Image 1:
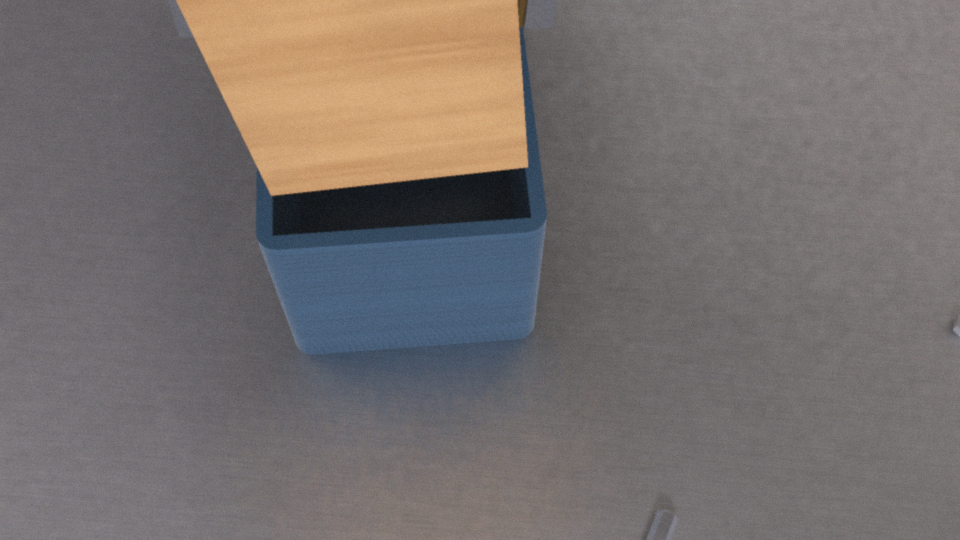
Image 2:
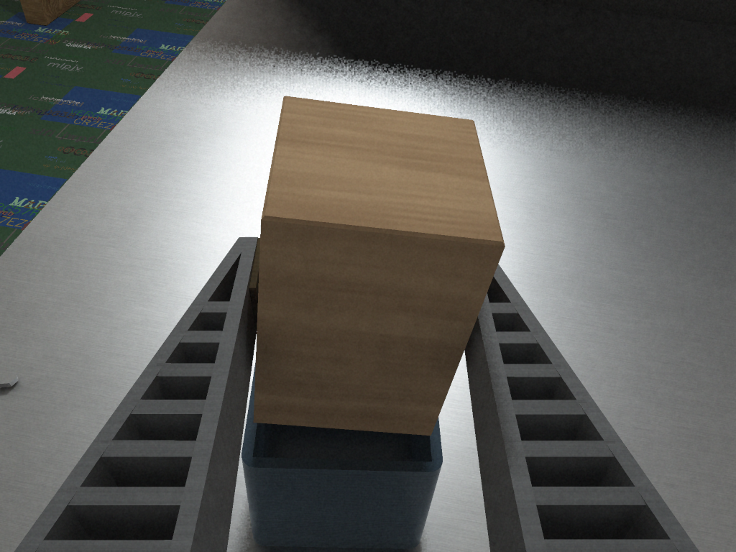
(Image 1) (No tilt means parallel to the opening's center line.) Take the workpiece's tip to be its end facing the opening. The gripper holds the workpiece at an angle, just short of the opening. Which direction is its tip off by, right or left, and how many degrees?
Right, 5 degrees
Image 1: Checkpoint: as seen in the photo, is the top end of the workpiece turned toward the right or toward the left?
left
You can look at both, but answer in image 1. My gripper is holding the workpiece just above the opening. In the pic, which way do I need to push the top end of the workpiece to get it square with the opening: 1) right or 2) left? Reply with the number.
1
